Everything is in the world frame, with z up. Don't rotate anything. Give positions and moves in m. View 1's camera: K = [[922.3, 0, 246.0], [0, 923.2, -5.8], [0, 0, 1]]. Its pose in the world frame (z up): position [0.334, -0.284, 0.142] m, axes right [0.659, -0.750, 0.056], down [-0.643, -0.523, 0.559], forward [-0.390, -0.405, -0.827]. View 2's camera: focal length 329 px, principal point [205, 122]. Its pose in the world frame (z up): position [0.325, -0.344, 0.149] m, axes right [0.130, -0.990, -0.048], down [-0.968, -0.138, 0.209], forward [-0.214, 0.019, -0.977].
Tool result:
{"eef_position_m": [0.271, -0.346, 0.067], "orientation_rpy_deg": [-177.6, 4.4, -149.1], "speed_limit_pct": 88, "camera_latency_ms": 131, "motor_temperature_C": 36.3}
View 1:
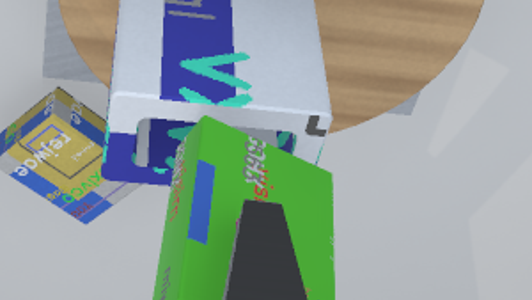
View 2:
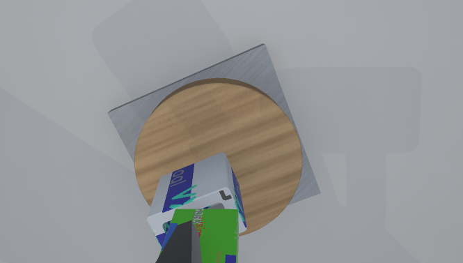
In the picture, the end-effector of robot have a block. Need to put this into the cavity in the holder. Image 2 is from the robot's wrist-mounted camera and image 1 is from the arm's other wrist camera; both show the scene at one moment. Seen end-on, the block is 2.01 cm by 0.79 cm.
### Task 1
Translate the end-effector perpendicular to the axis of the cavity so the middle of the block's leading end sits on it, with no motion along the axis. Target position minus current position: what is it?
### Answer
[-0.005, 0.003, 0.000]
